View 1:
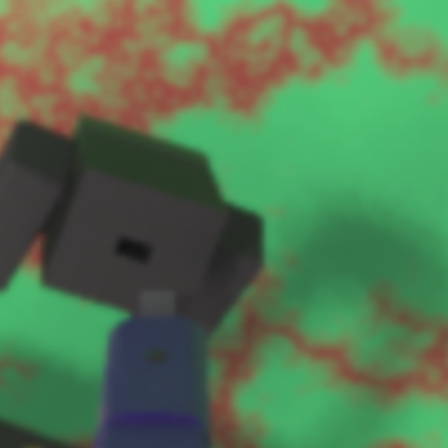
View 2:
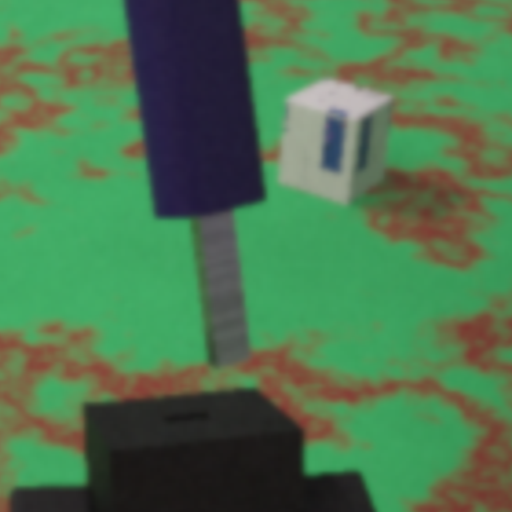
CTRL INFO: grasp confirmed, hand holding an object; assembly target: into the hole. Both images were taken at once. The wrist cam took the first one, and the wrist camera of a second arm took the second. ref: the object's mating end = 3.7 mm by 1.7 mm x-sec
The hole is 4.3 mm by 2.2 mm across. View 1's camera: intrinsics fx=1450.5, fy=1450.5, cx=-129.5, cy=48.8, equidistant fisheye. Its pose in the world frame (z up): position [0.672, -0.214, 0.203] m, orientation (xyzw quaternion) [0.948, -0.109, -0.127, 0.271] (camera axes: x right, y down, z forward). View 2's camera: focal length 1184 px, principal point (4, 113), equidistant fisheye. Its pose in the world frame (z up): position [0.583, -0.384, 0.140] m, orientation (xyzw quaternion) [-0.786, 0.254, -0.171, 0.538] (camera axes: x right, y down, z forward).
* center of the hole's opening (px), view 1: (134, 250)
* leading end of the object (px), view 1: (158, 297)
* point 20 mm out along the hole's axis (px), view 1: (147, 322)
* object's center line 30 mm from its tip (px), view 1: (154, 415)
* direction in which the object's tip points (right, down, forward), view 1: [0.20, -0.21, 0.96]
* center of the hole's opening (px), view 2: (188, 416)
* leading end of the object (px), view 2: (229, 362)
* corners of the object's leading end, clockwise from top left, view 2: (207, 366), (241, 355), (251, 358), (218, 369)
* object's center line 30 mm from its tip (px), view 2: (186, 31)
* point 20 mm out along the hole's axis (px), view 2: (181, 203)
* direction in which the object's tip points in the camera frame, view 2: [0.15, 0.99, 0.04]
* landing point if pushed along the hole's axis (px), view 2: (230, 420)
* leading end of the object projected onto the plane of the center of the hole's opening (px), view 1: (154, 278)
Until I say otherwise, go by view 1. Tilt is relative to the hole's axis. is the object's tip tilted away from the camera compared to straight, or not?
yes
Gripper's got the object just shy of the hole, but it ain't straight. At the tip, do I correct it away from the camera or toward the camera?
Toward
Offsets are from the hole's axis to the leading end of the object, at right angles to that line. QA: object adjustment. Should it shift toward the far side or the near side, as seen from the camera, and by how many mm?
Near side, 4.0 mm
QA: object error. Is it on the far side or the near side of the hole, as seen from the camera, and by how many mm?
Far side, 4.0 mm
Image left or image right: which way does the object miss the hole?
Image right
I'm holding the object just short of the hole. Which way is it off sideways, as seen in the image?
Right.
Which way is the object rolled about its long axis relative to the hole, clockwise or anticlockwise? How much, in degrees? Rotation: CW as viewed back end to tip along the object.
Unclear from this view: probably between 6 deg clockwise and 24 deg anticlockwise. I'd look again from closer, or from another side.
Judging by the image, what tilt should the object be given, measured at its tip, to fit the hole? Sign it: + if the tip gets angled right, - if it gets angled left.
-5°
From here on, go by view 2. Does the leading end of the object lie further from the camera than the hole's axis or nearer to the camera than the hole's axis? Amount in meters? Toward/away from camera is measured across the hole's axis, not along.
nearer, 0.0017 m
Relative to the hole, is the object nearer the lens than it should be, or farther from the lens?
Nearer
